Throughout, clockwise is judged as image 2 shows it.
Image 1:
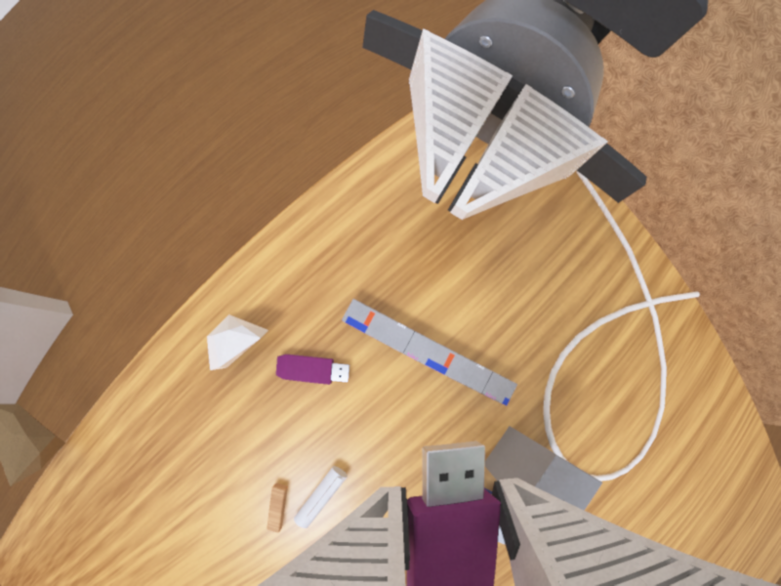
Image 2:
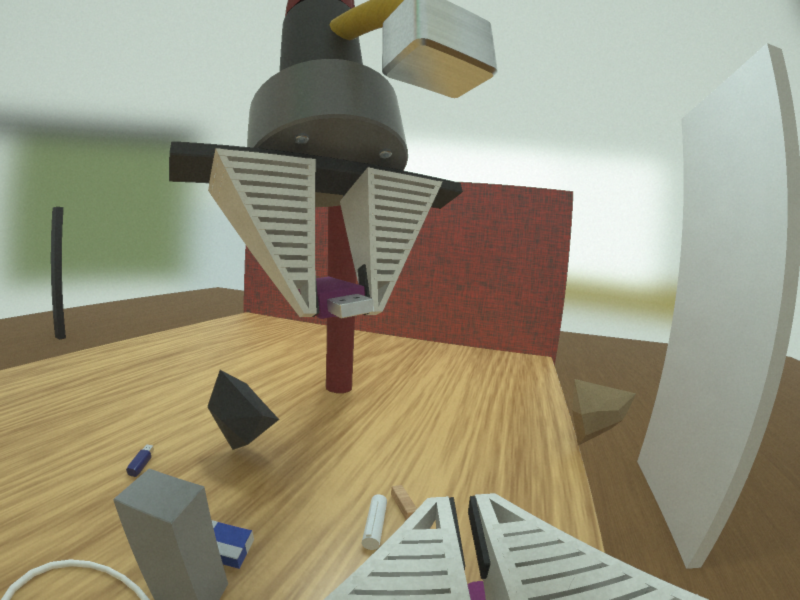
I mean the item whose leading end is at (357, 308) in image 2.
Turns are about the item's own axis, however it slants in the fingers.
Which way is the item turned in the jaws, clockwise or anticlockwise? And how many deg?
Anticlockwise, 9°
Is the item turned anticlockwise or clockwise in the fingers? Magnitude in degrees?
Anticlockwise, 9°
